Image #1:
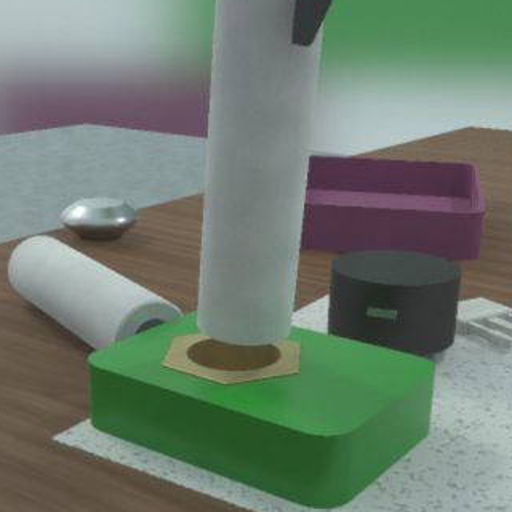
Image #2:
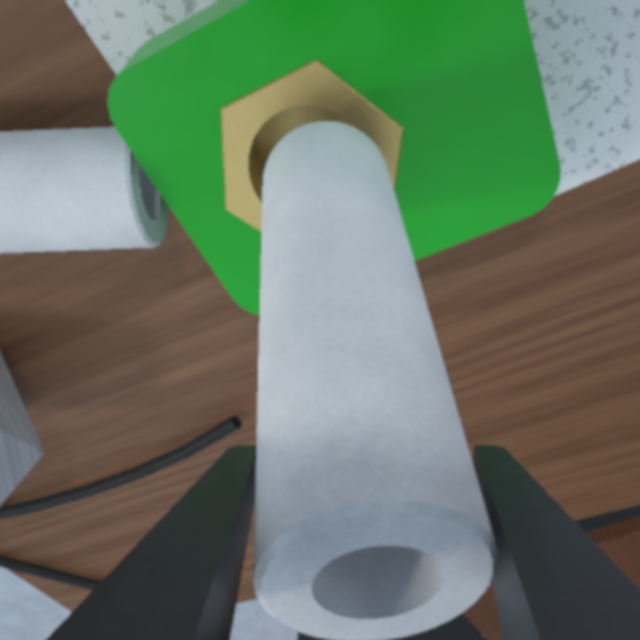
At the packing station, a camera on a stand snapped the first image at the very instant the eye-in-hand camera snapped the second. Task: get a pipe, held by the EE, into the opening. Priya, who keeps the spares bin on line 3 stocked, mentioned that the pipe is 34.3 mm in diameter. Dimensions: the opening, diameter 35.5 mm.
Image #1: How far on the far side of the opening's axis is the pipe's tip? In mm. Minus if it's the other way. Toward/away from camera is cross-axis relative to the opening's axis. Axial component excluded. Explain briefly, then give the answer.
Image #1: leading end at (243, 325), opening at (233, 353)
Image #2: leading end at (326, 187), opening at (310, 171)
Let g be the gap along the axis, d the offset away from image #1's camera, and s the offset to the right in image #1
s ≈ 3.5 mm
In image #1 it looks 10.2 mm out along the axis: 0.93 g + 0.36 d = 10.2
In image #2 it looks 4.9 mm across the axis (right is positive): -0.93 d + 0.36 s = 4.9
Solving: g = 12.5 mm, d = -3.9 mm
=> -3.9
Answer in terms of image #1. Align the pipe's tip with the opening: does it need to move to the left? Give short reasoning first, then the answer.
Leading end at (243, 325), opening at (233, 353)
Gap along the axis ≈ 12.5 mm
Pushed straight in, it lands at (243, 357)
Its miss has a component of 9.5 px to the right
Scale that way ≈ 2.7 px/mm
Offset = 9.5 / 2.7 = 3.5 mm
=> yes
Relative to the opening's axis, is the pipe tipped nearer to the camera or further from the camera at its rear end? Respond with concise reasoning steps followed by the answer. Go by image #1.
If it were straight, the pipe would be seen about 71° from end-on
It's seen about 66° from end-on
Its rear end leans 71 - 66 = 5° nearer to the camera, so its leading end points further from the camera
=> nearer
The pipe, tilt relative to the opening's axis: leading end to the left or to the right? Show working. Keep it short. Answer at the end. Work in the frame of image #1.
Leading end at (243, 325)
50 mm back along its center line: (254, 191)
If it were straight, that would be at (247, 188)
The difference has a component of 7.8 px to the right
At about 2.91 px/mm, that's 7.8 / 2.91 = 2.7 mm
Its rear end leans asin(2.7 / 50) = 3° that way, so its leading end points to the left
=> left
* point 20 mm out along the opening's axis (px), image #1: (234, 302)
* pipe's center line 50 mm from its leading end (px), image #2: (339, 288)
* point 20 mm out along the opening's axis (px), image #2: (306, 204)
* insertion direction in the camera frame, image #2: [-0.01, -0.72, 0.69]
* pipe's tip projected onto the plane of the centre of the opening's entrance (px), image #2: (328, 168)
